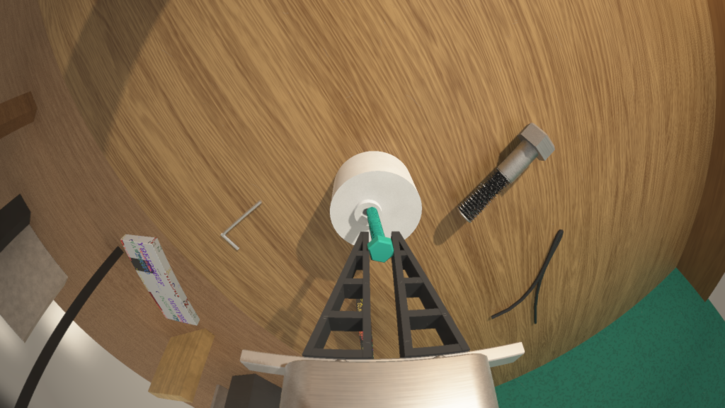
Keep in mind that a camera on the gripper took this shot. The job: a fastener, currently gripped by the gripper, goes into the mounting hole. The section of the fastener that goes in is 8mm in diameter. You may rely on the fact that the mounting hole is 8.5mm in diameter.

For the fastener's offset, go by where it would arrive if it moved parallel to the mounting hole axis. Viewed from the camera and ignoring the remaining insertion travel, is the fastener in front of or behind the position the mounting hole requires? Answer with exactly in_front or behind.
in_front

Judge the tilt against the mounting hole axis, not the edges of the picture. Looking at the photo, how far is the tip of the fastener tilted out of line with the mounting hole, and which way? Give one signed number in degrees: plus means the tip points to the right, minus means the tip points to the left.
-3°

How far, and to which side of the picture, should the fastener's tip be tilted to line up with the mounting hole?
3° to the right

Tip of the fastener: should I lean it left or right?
Right.

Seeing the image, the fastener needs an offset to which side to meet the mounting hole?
The left

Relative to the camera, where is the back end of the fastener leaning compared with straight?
Toward the camera

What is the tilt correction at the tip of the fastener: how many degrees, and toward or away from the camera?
9° toward the camera
